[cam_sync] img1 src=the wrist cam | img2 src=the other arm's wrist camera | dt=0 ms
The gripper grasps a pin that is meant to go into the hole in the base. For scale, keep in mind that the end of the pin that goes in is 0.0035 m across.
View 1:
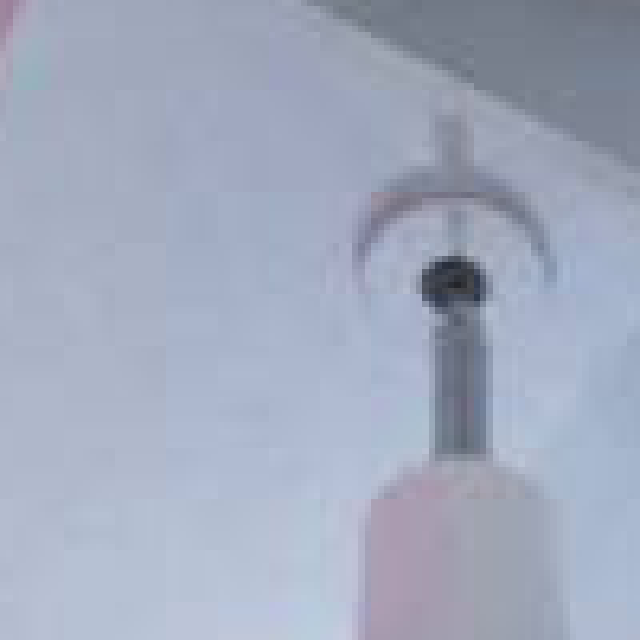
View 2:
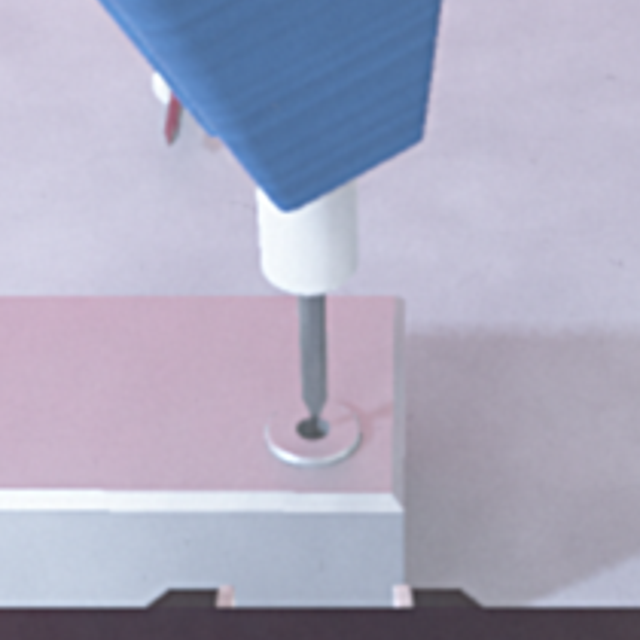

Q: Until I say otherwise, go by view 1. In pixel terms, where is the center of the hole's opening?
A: (454, 287)
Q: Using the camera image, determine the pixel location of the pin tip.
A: (459, 291)
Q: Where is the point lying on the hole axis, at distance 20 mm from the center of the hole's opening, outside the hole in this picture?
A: (431, 457)
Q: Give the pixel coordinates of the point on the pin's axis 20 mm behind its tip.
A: (461, 469)
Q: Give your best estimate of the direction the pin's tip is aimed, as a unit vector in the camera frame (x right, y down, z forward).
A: [-0.12, -0.57, 0.81]
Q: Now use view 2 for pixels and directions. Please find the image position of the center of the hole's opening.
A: (313, 428)
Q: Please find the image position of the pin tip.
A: (315, 423)
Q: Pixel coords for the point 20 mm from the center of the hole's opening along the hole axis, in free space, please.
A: (307, 304)
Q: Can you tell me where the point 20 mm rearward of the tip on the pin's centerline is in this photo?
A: (311, 306)
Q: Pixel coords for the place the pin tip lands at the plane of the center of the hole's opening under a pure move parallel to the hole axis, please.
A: (316, 429)
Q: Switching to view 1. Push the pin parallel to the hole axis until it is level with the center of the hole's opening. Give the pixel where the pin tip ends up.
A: (460, 283)
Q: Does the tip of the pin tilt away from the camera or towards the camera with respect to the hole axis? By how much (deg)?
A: 1 deg towards
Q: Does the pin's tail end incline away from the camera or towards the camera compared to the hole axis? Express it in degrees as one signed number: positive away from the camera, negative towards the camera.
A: 1
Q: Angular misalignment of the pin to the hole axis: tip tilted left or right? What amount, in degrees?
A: 4 deg left
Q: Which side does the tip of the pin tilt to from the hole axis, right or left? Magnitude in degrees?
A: 4 deg left
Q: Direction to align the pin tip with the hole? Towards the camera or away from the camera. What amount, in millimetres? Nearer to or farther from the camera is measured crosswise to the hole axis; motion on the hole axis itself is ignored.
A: 0.3 mm away
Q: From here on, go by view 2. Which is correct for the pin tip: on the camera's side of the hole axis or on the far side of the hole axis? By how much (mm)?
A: 0.3 mm to the camera's side
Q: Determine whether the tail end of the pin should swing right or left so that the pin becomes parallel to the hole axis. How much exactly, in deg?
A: 0 deg
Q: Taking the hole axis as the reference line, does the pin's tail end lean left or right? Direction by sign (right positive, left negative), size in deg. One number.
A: 0
